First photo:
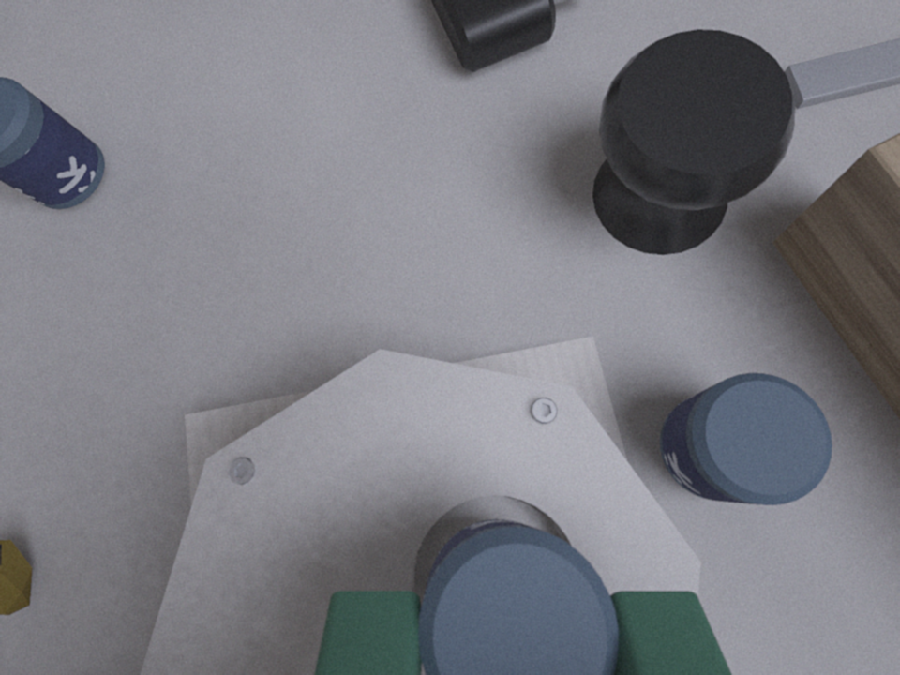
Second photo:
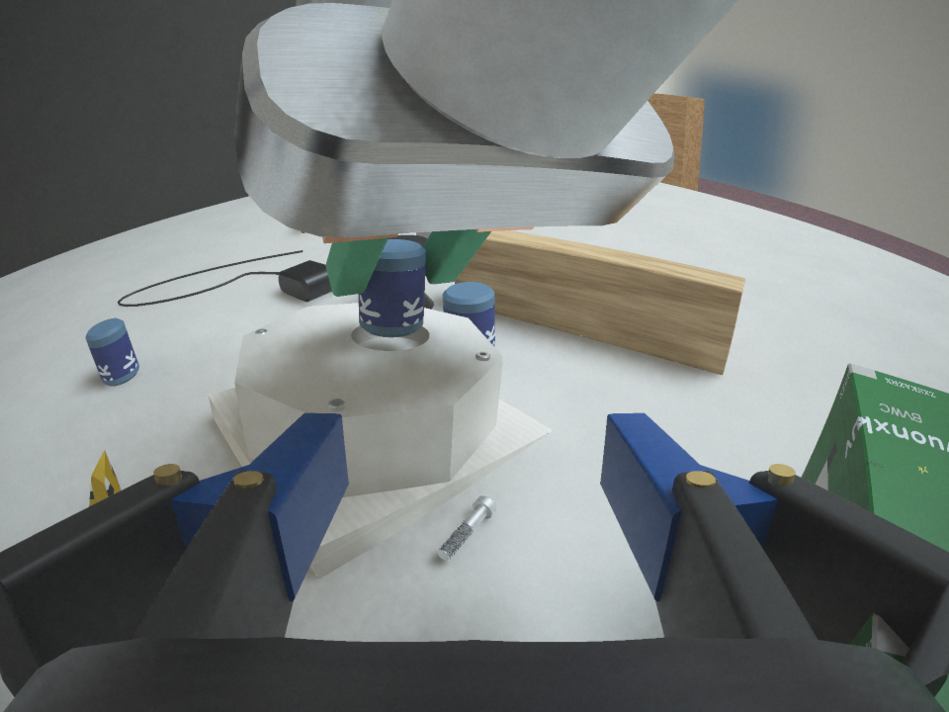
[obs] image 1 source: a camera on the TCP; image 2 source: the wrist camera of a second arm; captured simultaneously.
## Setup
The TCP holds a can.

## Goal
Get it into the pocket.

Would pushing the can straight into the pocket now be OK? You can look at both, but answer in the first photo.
Yes. It's lined up and straight, so push it straight in.
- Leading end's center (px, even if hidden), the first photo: (498, 593)
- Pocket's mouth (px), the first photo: (496, 583)
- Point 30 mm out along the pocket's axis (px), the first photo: (514, 613)
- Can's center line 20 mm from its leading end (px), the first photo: (509, 614)
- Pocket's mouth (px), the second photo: (390, 334)
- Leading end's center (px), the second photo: (391, 326)
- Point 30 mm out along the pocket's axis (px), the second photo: (390, 263)
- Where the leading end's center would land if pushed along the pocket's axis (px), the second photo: (391, 335)
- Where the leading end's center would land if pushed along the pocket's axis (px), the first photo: (496, 590)
